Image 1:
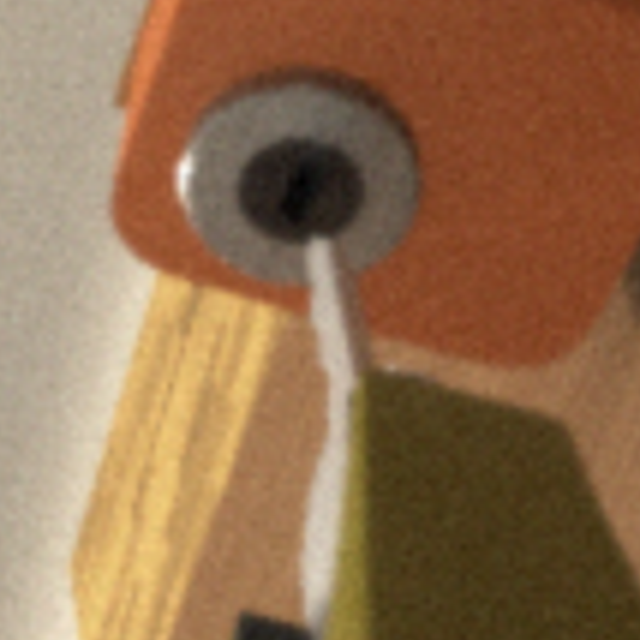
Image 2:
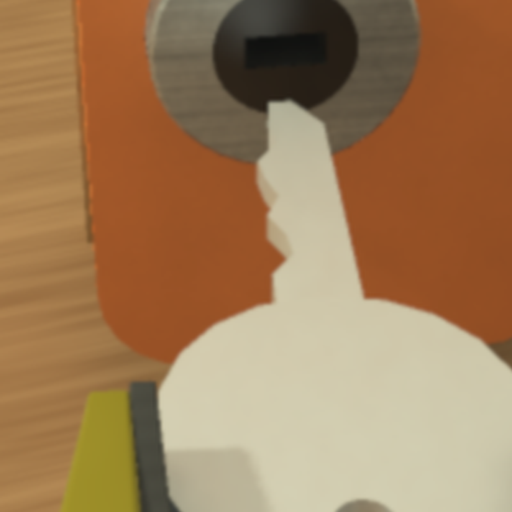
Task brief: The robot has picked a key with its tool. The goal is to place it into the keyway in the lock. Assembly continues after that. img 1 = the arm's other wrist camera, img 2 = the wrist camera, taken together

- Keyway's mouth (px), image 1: (301, 192)
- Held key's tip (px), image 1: (321, 246)
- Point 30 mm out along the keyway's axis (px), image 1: (293, 398)
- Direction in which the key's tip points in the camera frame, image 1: [-0.16, -0.45, 0.88]
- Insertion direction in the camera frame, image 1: [-0.03, -0.40, 0.92]
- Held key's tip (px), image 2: (279, 113)
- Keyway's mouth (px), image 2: (285, 50)
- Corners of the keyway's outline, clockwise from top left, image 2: (243, 37), (326, 31), (326, 63), (244, 68)
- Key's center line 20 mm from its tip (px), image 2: (314, 288)
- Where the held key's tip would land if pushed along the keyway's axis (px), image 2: (270, 78)
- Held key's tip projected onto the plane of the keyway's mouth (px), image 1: (322, 210)
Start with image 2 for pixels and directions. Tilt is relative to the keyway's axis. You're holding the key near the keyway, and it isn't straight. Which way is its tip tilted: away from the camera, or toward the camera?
toward
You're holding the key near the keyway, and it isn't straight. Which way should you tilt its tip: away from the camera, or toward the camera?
away
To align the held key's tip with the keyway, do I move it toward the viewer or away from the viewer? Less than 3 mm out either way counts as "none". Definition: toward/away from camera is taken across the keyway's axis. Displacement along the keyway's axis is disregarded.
none
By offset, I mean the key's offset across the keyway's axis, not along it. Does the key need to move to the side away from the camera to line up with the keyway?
No
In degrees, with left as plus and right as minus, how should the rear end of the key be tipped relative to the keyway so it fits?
-3°
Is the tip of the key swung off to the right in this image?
Yes.
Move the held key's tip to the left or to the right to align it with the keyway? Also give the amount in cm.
Right, 0.19 cm
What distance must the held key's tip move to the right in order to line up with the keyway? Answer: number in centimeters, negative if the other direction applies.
0.19
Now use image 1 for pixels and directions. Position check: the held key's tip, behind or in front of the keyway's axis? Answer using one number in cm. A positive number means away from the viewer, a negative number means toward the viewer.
0.20
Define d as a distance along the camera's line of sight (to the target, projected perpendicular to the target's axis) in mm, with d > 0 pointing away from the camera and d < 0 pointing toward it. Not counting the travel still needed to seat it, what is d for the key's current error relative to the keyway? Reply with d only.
2.0
